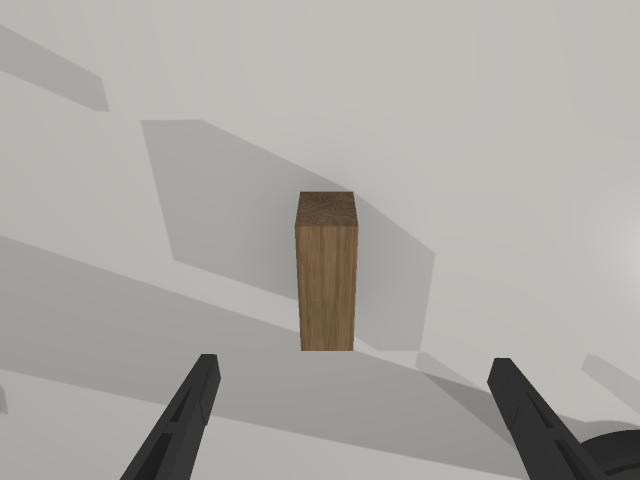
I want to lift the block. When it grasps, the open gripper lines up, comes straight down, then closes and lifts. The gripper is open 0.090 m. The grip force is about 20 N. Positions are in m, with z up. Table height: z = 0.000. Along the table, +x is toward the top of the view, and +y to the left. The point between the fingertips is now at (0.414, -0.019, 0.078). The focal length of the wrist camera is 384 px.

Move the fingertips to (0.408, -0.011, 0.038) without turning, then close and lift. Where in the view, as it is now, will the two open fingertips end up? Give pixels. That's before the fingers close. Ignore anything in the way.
(224, 304) and (433, 307)

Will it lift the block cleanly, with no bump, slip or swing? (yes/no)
no

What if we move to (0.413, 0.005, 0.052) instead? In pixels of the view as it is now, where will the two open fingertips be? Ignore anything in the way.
(173, 315) and (402, 318)
